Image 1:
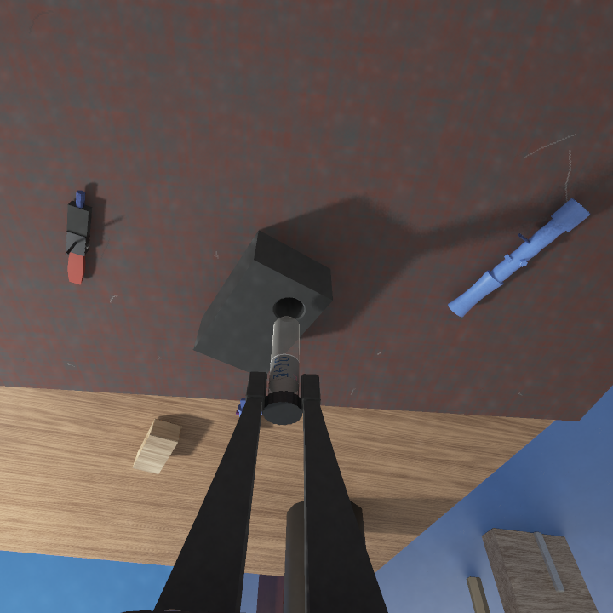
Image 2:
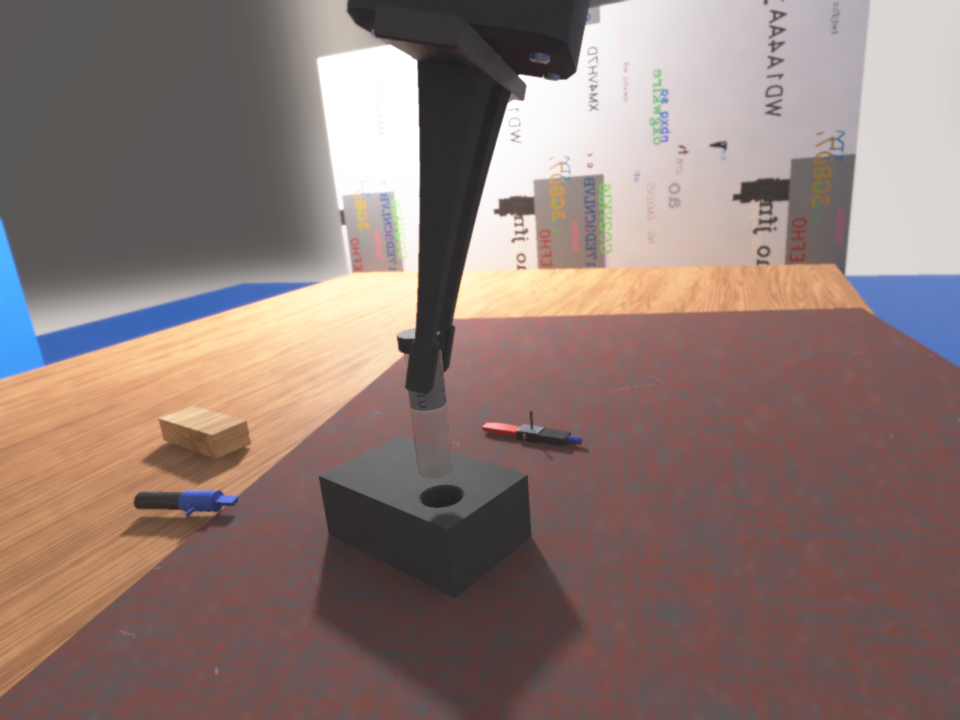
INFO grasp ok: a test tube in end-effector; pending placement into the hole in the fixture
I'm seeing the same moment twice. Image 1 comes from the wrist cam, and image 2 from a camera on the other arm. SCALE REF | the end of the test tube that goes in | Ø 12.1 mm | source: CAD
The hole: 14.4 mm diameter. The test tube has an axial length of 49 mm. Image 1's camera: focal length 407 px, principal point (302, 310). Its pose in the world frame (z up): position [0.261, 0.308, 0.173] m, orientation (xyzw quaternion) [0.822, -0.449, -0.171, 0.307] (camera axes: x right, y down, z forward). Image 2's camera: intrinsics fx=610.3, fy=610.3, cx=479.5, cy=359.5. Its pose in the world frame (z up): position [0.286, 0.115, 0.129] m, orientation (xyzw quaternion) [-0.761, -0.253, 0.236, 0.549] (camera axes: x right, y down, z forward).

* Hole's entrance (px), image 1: (289, 309)
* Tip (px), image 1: (286, 324)
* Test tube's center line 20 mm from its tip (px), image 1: (285, 356)
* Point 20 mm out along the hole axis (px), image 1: (287, 339)
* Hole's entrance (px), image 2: (441, 495)
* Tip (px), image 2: (435, 470)
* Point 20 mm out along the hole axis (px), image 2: (435, 442)
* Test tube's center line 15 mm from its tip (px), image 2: (431, 430)
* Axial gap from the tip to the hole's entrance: 9.1 mm
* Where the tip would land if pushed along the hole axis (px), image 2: (438, 494)
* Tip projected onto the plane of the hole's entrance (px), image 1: (287, 311)
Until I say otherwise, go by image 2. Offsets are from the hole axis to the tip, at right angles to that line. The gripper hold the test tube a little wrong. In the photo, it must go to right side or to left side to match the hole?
Right side
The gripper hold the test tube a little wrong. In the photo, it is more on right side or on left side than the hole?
Left side
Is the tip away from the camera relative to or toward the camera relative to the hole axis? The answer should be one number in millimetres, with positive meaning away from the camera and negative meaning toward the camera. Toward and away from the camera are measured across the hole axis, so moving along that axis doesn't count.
+1.2
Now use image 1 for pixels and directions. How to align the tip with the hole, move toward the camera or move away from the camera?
Toward
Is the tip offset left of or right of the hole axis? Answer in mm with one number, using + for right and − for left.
-0.8
